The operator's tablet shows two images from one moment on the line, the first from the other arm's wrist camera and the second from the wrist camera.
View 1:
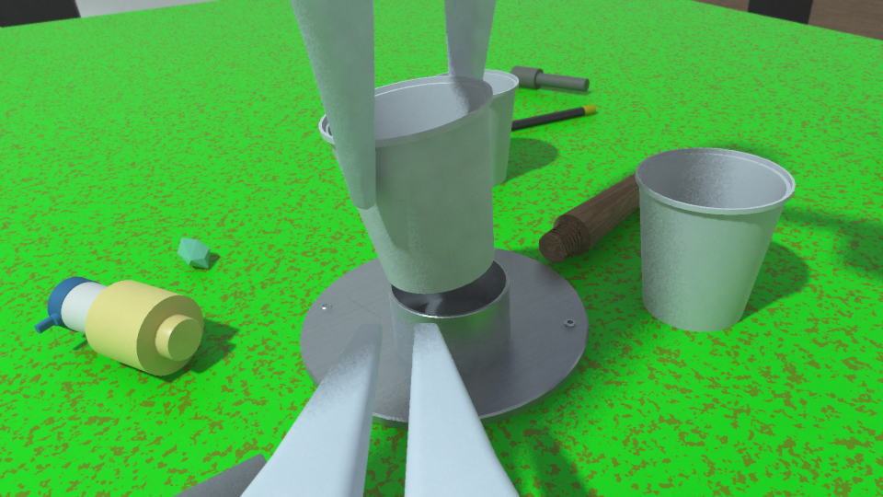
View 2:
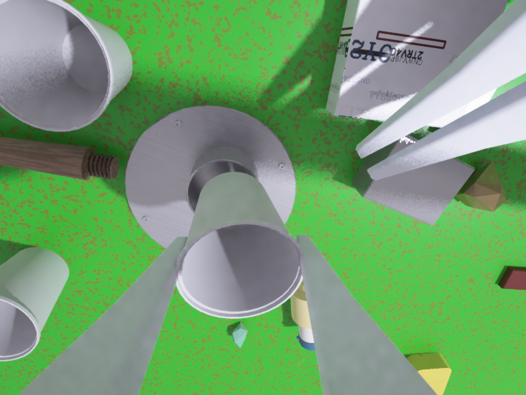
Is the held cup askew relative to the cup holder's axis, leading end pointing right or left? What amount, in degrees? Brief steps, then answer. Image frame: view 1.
Leading end at (439, 261)
50 mm back along its center line: (411, 135)
If it were straight, that would be at (429, 132)
The difference has a component of 18.1 px left
At about 3.02 px/mm, that's 18.1 / 3.02 = 6.0 mm
Its tail end leans asin(6.0 / 50) = 7° that way, so its leading end points right
Answer: right, 7 degrees

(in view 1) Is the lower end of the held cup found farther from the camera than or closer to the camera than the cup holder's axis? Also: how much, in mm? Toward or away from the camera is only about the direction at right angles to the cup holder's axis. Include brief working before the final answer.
View 1: leading end at (439, 261), cup holder at (448, 280)
View 2: leading end at (233, 202), cup holder at (223, 195)
Let g be the gap along the axis, d the offset away from view 1's camera, and s the offset to the right in view 1
s ≈ -2.8 mm
In view 1 it looks 7.4 mm out along the axis: 0.83 g + 0.55 d = 7.4
In view 2 it looks 6.0 mm across the axis (right is positive): -0.75 d - 0.66 s = 6.0
Solving: g = 12.6 mm, d = -5.5 mm
Answer: closer, 5.5 mm
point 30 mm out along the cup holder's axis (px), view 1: (443, 211)
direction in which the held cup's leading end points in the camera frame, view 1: [0.19, 0.84, 0.50]
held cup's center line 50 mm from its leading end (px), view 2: (240, 259)
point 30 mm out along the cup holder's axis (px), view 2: (221, 218)
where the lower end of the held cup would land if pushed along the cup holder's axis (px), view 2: (233, 193)
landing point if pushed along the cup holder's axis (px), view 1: (441, 289)

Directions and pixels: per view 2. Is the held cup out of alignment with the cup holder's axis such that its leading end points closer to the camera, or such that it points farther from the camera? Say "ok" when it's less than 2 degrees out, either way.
closer

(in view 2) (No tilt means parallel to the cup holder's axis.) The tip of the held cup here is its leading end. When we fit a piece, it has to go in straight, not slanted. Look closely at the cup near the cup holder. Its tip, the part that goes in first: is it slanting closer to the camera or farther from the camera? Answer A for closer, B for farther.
A
